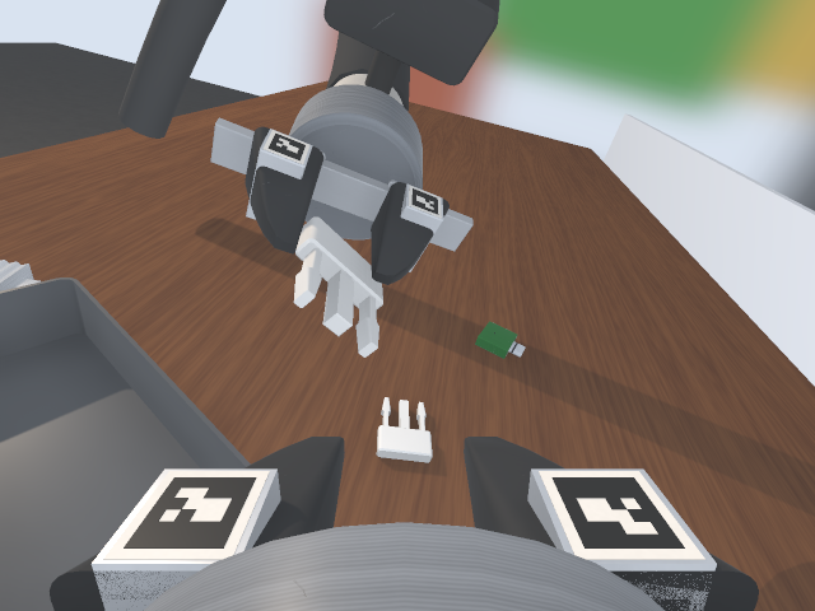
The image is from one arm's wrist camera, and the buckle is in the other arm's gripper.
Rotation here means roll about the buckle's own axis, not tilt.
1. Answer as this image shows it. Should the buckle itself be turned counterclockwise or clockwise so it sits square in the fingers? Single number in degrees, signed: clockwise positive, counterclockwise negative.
-26
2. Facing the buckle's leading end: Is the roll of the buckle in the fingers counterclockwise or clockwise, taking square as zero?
Clockwise
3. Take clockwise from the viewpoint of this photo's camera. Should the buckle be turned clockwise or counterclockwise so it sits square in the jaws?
Counterclockwise
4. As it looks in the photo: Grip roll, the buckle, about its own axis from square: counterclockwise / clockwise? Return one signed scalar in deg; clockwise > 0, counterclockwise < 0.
26
